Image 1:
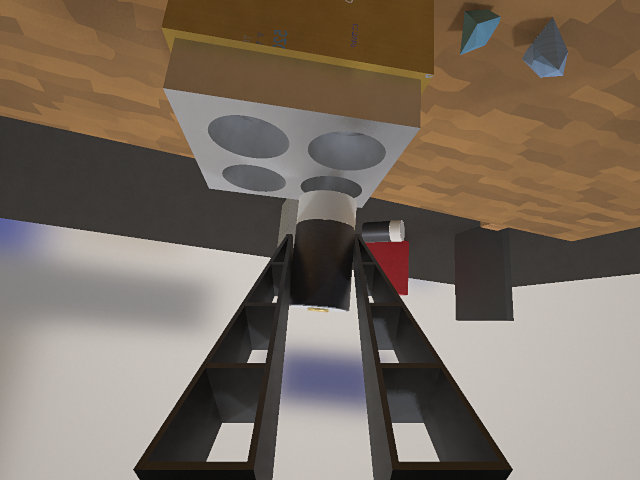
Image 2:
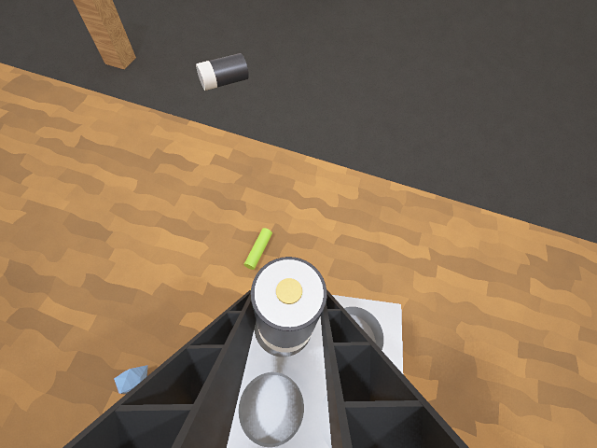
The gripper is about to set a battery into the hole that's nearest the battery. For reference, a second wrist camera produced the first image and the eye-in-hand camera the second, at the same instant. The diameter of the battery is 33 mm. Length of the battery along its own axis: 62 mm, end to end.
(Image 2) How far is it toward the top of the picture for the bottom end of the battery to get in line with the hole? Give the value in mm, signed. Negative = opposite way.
0
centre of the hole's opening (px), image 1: [331, 189]
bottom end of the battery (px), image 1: [327, 201]
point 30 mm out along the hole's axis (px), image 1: [327, 239]
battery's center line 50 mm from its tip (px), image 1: [320, 288]
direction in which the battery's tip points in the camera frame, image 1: [0.09, -0.96, 0.26]
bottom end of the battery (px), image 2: [285, 323]
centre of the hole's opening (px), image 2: [283, 325]
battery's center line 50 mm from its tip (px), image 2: [288, 298]
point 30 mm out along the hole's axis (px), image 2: [284, 313]
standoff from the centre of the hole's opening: 7 mm
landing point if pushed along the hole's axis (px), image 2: [285, 325]
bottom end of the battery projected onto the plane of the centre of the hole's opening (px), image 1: [328, 189]
